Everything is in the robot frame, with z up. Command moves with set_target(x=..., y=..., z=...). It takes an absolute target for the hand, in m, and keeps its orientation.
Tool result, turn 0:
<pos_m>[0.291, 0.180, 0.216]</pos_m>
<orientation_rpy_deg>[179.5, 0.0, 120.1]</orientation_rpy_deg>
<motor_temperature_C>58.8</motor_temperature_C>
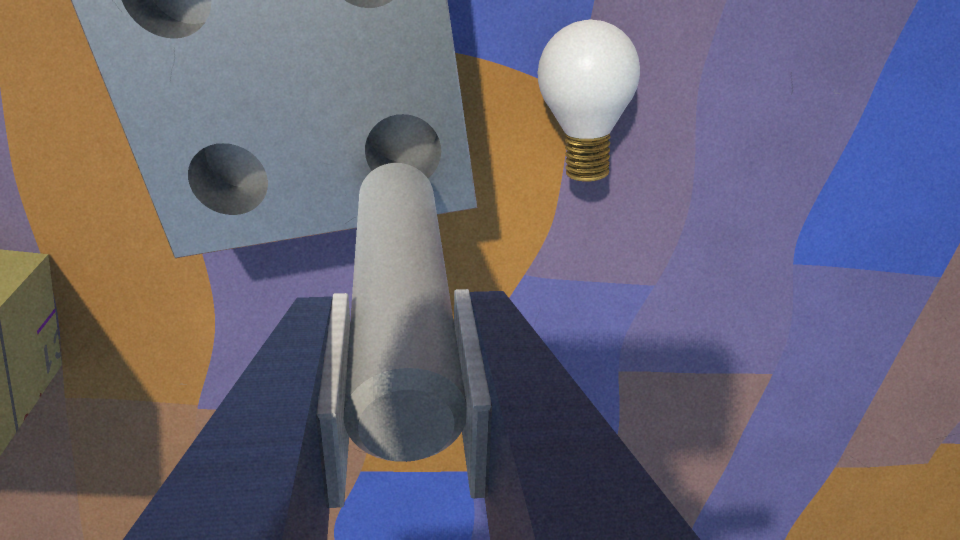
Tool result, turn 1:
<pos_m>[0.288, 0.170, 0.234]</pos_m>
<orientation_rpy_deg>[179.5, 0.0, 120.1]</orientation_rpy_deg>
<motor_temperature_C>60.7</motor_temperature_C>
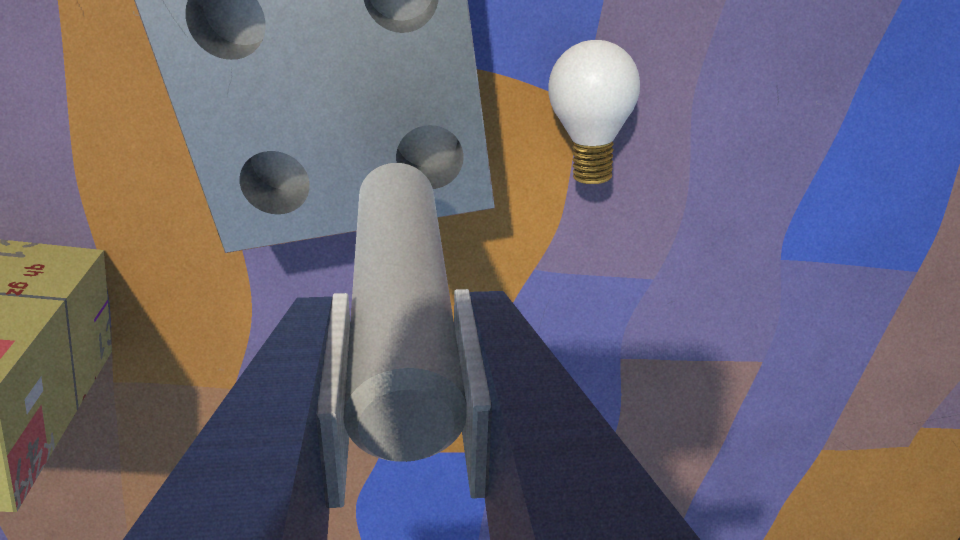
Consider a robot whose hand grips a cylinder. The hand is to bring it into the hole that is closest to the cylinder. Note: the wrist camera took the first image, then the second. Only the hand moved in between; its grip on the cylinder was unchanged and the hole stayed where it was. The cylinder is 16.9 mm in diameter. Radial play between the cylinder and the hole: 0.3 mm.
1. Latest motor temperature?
60.7 C
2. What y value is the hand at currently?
0.170 m
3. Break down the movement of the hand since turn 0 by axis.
[-0.003, -0.010, 0.018]
